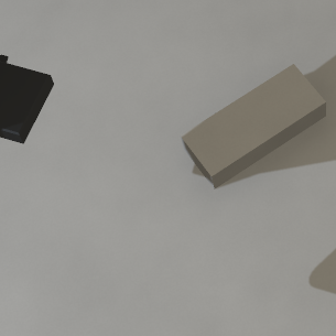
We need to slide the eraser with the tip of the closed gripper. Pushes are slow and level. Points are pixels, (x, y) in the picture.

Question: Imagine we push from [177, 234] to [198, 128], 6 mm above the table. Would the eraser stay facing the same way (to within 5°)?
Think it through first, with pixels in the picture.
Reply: In the picture, it goes mostly up.
The center of mass is at [254, 125].
The push's line passes left of the center of mass.
Pushing up, left of the center of mass, turns it clockwise.
Answer: No
